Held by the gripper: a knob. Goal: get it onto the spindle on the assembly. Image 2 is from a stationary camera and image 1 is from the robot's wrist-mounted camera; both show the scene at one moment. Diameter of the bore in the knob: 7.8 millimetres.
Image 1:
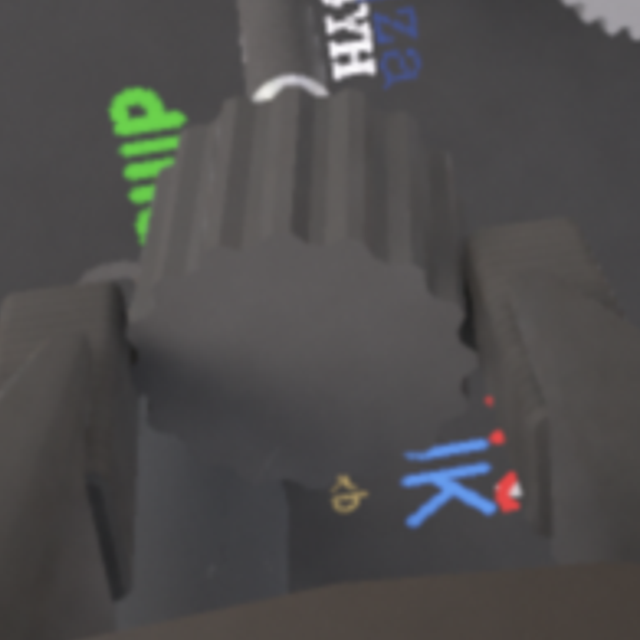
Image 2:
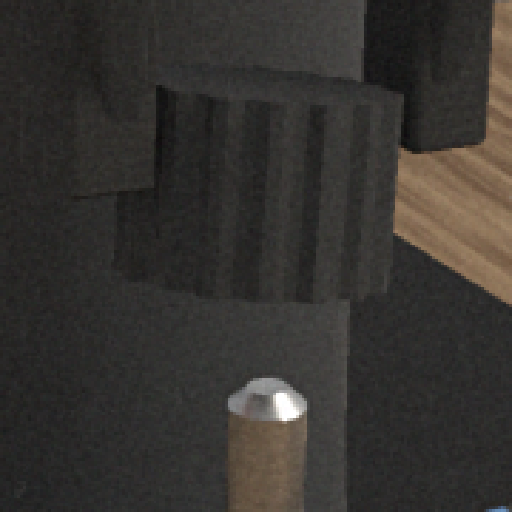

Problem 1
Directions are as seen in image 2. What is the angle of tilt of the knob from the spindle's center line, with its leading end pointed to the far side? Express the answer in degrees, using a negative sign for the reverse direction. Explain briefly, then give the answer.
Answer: If it were straight, the knob would be seen about 68° from end-on
It's seen about 79° from end-on
Its tail end leans 79 - 68 = 11° to the far side, so its leading end points to the near side
Final answer: -11
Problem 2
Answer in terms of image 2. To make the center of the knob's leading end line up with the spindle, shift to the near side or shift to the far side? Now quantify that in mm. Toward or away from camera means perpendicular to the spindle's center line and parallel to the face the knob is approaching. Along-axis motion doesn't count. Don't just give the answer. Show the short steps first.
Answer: Image 2: leading end at (252, 275), spindle at (268, 386)
Image 1: leading end at (308, 213), spindle at (293, 123)
Let g be the gap along the axis, d the offset away from image 2's camera, and s the offset to the right in image 2
s ≈ -1.8 mm
In image 2 it looks 10.5 mm out along the axis: 0.91 g + 0.41 d = 10.5
In image 1 it looks 7.5 mm out along the axis: 0.43 g + 0.78 d - 0.45 s = 7.5
Solving: g = 10.2 mm, d = 2.9 mm
Final answer: 2.9 mm to the near side
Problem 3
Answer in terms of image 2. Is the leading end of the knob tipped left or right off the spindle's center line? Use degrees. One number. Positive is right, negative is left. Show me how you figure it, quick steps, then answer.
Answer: Leading end at (252, 275)
10 mm back along its center line: (259, 171)
If it were straight, that would be at (255, 176)
The difference has a component of 4.2 px right
At about 10.94 px/mm, that's 4.2 / 10.94 = 0.4 mm
Its tail end leans asin(0.4 / 10) = 2° that way, so its leading end points left
Final answer: -2
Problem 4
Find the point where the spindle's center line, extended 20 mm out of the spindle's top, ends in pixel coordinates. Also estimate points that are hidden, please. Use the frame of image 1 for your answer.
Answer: (310, 236)
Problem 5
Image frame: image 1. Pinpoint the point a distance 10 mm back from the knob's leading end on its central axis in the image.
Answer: (304, 293)
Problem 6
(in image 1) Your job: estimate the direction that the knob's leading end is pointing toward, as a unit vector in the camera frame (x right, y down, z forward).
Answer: [0.00, -0.58, 0.81]
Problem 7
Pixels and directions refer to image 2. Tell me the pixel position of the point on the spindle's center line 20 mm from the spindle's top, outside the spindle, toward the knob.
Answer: (274, 189)
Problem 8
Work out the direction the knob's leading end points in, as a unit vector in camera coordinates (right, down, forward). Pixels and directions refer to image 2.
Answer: [-0.11, 0.98, 0.19]
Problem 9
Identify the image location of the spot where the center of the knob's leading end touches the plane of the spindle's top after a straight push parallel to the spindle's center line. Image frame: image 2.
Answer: (249, 373)
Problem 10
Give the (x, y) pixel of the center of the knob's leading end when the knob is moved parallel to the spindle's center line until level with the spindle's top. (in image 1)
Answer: (299, 158)
